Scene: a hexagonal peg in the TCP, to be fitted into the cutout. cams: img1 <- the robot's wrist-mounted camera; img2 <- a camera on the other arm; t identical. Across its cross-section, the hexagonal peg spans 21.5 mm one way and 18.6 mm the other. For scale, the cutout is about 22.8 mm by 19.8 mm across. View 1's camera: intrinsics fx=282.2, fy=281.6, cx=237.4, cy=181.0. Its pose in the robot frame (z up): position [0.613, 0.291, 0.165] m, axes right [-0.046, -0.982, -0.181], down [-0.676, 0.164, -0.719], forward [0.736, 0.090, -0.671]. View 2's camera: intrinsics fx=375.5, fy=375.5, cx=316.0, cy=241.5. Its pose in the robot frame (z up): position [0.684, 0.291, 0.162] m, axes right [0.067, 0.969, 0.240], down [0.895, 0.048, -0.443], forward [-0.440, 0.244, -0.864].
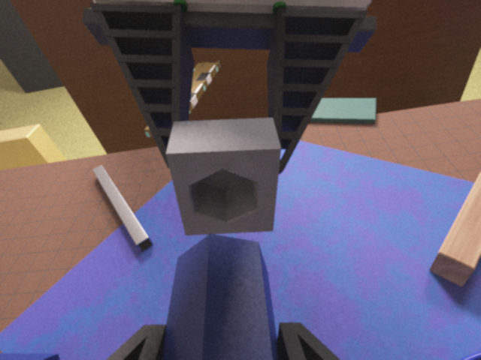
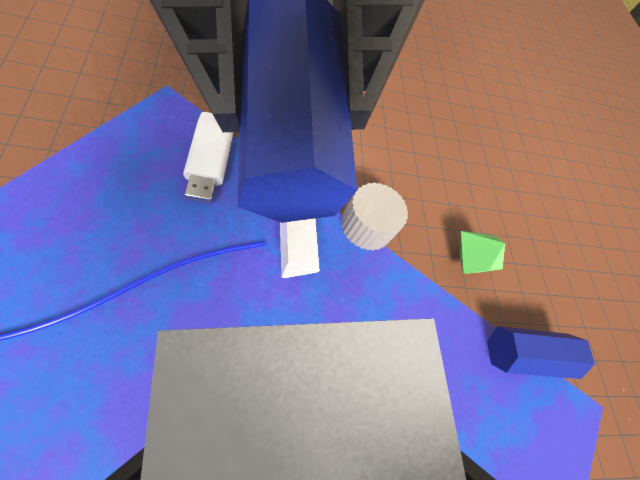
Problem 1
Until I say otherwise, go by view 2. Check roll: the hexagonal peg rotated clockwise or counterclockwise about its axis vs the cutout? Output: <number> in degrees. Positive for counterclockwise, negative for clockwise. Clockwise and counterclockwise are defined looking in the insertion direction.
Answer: 13

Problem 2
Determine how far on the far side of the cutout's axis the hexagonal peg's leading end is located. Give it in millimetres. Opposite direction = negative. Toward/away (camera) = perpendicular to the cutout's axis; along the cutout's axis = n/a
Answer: -3.7

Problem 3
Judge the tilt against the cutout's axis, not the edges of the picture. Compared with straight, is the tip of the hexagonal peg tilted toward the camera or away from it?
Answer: The tip is tilted 5° away from the camera.

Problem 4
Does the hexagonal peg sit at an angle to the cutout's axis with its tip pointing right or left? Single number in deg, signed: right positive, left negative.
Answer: -1

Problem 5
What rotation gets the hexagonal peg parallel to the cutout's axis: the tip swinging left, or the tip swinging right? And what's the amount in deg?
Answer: 1° right
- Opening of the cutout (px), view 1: [224, 198]
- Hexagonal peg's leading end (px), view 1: [223, 264]
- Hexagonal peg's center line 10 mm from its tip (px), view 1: [223, 305]
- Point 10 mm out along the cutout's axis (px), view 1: [225, 224]
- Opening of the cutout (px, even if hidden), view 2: [299, 351]
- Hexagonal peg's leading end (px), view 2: [295, 199]
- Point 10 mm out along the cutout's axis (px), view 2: [297, 289]
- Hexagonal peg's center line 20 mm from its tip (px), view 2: [292, 105]
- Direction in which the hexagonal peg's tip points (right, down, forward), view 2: [0.05, 0.94, -0.34]
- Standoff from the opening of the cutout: 25.1 mm
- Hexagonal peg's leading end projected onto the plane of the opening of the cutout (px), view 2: [302, 346]
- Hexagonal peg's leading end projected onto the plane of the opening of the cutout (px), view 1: [223, 190]

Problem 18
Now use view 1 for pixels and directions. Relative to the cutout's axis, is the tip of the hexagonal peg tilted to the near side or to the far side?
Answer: Far side

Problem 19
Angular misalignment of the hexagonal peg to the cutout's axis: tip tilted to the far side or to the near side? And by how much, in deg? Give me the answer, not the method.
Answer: 5° to the far side
